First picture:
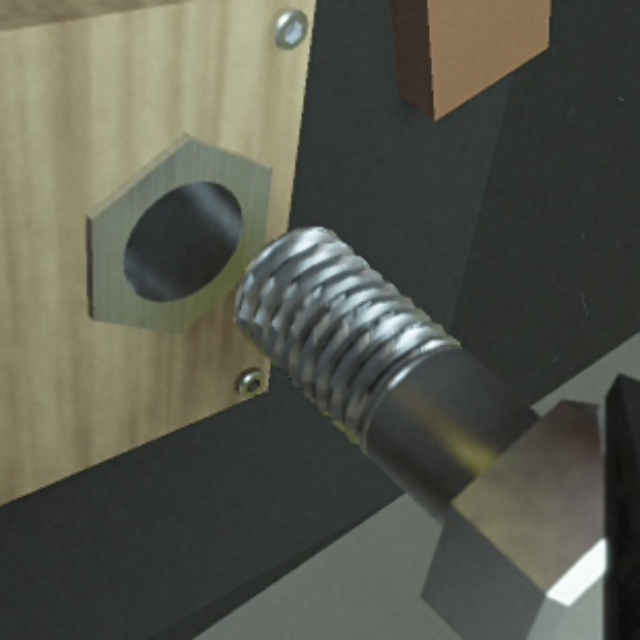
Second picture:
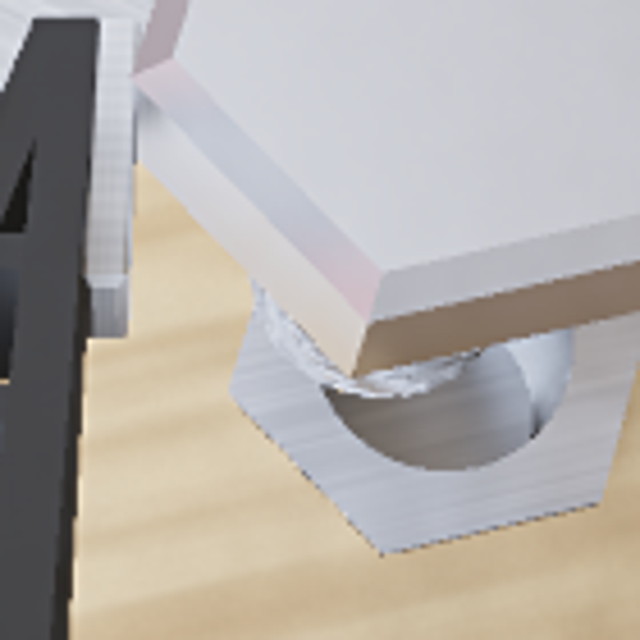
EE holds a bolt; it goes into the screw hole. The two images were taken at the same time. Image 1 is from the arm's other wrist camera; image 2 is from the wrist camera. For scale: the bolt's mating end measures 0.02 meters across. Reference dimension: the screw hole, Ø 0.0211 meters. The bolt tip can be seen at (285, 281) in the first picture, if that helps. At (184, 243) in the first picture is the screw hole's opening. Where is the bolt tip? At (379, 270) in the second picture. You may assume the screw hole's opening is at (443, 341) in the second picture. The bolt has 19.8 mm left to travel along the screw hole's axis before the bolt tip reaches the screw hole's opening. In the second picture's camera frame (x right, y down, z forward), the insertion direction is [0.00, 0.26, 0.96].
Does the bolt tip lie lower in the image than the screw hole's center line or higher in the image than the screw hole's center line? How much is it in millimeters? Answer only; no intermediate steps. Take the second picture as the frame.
higher, 1 mm
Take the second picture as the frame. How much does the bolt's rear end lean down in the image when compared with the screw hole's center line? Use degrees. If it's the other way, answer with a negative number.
0
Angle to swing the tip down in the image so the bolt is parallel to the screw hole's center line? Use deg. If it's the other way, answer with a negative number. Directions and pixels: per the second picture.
0
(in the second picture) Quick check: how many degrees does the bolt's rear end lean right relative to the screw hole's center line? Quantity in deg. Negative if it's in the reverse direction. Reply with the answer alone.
1
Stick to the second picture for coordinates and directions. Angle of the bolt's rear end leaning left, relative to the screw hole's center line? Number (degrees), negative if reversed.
-1
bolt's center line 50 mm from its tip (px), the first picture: (527, 505)
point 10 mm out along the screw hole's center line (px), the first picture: (225, 280)
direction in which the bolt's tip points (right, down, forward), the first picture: [-0.69, -0.64, 0.34]
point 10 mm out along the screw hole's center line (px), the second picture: (452, 315)
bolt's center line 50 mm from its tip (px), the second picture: (437, 81)
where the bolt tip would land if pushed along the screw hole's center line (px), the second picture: (367, 325)
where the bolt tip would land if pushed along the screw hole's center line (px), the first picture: (201, 207)
